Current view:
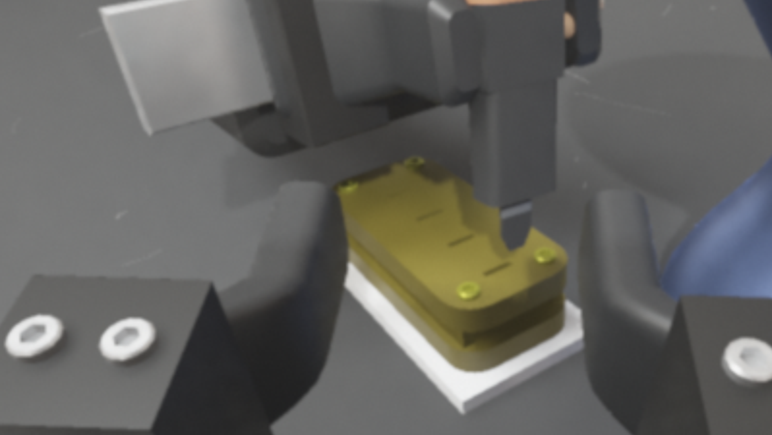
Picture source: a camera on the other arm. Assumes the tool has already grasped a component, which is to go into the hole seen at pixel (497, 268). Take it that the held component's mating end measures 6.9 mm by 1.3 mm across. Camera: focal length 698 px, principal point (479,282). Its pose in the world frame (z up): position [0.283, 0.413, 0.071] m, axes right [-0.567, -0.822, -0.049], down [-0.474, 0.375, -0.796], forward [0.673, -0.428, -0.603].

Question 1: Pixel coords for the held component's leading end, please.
(516,248)

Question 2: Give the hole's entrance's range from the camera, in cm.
14.6 cm

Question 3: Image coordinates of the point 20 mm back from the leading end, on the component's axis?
(514,149)

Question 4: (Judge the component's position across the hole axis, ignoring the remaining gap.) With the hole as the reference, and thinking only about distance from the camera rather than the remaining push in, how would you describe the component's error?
Closer to the camera than the target

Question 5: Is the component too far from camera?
No

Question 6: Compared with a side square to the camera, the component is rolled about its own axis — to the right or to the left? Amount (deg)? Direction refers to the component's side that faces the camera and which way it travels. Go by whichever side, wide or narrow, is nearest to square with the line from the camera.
36° right

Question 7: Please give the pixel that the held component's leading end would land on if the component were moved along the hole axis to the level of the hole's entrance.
(517,283)

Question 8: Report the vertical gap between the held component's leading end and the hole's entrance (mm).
8.7

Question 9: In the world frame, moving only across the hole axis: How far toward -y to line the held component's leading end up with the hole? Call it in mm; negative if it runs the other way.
-0.1

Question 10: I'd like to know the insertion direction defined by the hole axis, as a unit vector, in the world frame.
[0.00, 0.00, -1.00]

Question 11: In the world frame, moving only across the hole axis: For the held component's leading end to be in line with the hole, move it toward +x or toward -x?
+x

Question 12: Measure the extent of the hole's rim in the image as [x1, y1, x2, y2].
[481, 260, 513, 276]

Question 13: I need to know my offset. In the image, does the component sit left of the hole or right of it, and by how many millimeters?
Right of it, 3.9 mm

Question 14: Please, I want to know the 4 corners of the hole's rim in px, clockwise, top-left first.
(481,273), (509,260), (513,264), (485,276)

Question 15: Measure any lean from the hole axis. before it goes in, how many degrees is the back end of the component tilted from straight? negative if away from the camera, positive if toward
-9°

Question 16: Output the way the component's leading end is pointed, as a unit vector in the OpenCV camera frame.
[0.04, 0.88, 0.48]

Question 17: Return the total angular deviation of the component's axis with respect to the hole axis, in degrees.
9
